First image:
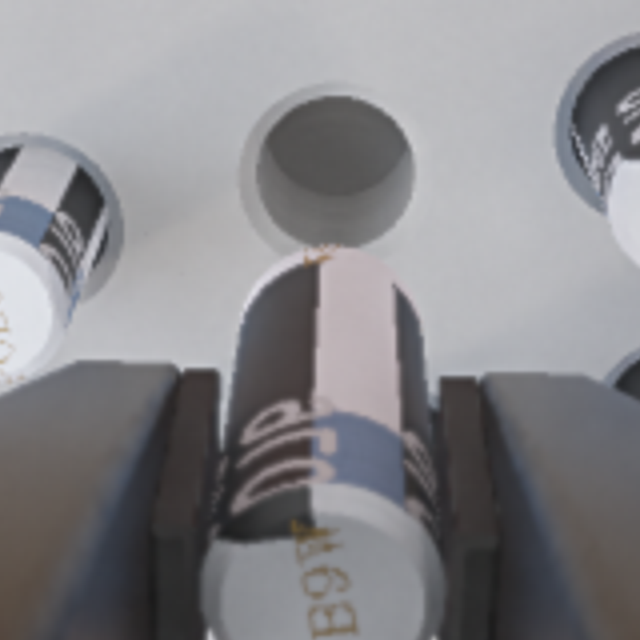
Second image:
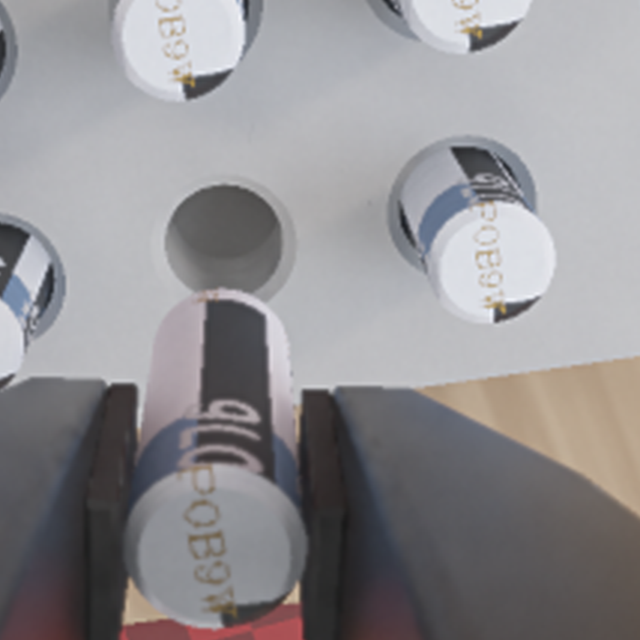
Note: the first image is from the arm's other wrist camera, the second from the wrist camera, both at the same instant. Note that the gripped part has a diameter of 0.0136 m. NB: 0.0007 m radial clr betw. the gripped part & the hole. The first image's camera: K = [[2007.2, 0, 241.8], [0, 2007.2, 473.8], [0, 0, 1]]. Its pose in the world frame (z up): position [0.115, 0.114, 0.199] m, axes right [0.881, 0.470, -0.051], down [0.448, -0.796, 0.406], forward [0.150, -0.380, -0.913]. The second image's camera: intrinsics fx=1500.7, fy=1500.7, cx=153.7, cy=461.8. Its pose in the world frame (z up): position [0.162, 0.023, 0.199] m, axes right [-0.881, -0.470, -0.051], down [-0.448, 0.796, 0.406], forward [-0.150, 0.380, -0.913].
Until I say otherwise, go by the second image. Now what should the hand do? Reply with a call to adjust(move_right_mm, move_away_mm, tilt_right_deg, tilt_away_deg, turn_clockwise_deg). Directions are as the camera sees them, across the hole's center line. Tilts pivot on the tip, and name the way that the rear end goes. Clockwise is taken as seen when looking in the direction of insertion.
adjust(0.0, 0.5, 0, 0, 0)
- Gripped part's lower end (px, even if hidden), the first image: x=331, y=328
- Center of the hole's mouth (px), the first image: x=335, y=179
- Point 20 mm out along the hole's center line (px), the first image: x=333, y=243
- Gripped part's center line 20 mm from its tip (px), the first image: x=328, y=430
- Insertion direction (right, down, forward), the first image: [0.05, -0.41, 0.91]
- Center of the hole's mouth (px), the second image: x=223, y=246
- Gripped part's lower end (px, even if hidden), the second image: x=220, y=350
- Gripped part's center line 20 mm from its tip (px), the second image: x=218, y=426
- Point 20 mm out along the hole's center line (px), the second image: x=222, y=295
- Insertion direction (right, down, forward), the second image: [0.05, -0.41, 0.91]
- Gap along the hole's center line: 39.5 mm
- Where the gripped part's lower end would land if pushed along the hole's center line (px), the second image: x=224, y=243
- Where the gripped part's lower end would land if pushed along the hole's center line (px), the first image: x=335, y=184
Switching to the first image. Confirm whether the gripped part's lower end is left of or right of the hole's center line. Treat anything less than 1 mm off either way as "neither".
neither
